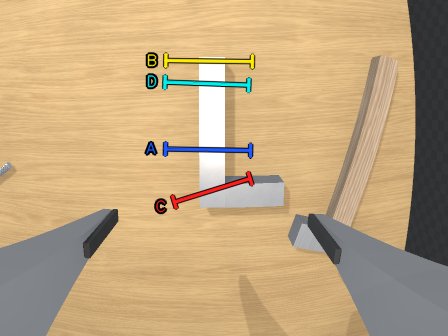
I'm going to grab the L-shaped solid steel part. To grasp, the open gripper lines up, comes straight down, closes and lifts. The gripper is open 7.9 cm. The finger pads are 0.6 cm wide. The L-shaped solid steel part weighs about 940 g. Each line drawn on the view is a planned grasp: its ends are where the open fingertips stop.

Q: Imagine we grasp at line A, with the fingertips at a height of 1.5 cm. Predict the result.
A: It's held firmly, and lifts cleanly.
